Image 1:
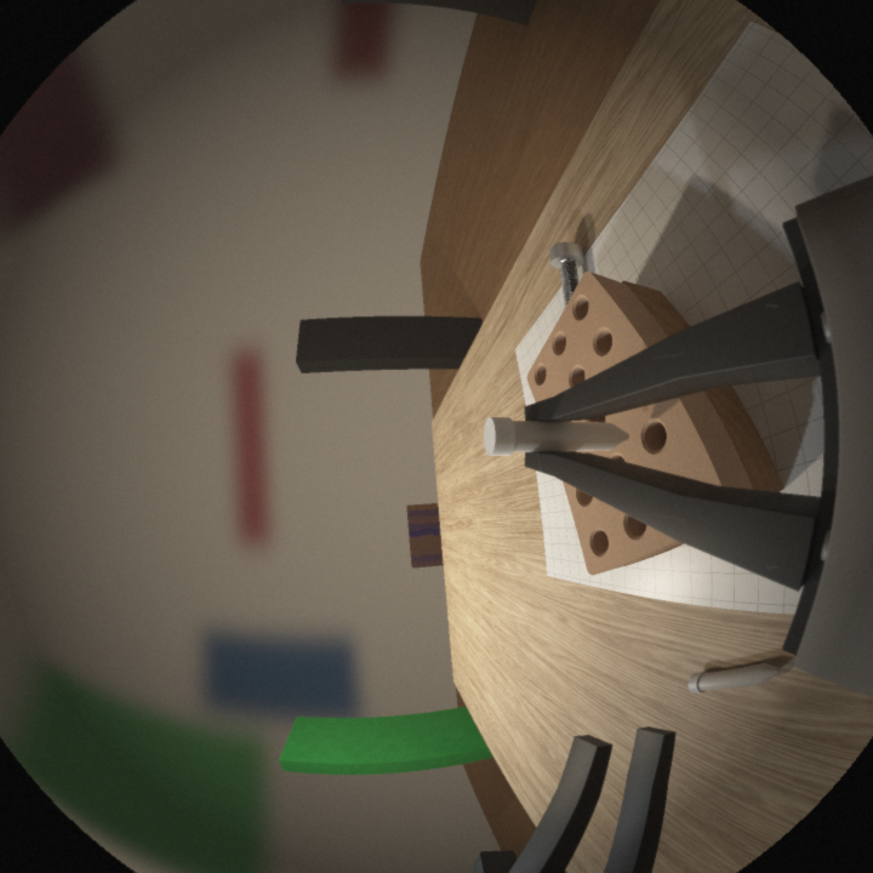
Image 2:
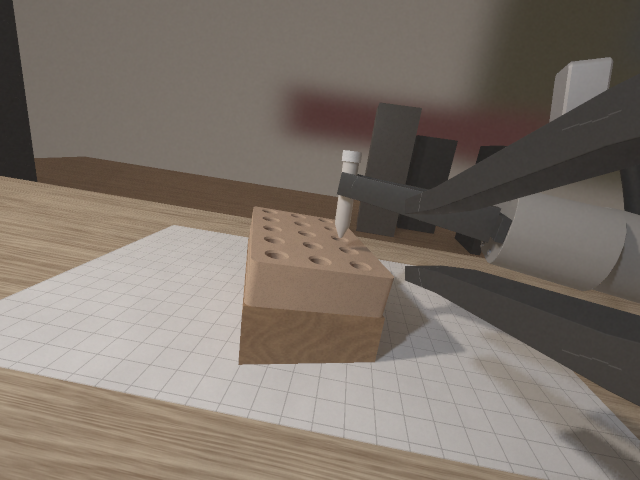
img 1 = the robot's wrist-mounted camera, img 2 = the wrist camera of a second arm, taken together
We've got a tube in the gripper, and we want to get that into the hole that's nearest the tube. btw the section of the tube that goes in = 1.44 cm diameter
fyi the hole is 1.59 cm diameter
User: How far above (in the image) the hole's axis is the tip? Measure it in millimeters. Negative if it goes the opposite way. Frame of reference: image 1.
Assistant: -0.1

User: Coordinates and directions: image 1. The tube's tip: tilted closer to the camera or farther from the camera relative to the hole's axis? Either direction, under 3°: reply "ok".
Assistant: closer

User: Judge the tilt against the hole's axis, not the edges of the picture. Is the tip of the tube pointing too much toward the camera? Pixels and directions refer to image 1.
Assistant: Yes

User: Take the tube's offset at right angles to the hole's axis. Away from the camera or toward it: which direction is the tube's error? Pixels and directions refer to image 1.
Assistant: Away from the camera.

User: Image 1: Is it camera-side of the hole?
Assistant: No.
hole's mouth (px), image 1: [653, 436]
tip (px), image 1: [627, 436]
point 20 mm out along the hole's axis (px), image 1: [630, 436]
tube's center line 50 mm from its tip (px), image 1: [548, 436]
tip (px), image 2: [340, 237]
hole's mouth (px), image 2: [349, 250]
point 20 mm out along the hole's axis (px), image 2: [354, 230]
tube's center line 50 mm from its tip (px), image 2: [347, 184]
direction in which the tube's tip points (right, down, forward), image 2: [-0.12, 0.96, 0.25]
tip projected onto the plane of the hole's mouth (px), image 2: [338, 247]
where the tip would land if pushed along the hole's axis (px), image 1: [638, 436]

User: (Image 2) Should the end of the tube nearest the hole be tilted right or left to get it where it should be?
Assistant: left

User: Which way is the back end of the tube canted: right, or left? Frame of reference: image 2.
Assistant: It's canted left.
